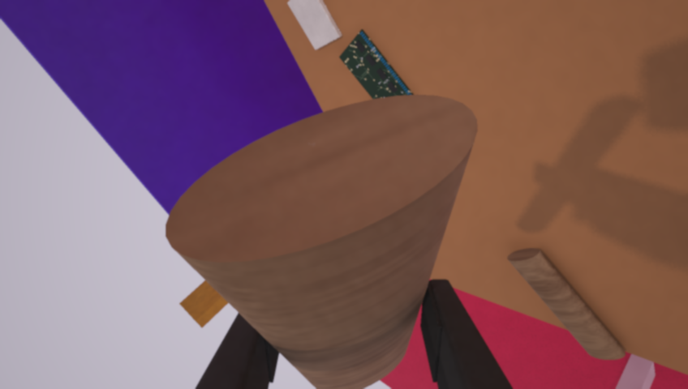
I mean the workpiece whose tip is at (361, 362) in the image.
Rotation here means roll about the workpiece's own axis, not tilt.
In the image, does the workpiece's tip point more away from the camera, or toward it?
away
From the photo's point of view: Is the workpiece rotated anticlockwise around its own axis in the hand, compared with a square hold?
yes
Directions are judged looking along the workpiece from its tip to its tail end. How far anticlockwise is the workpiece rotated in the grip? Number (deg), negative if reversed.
-24.7
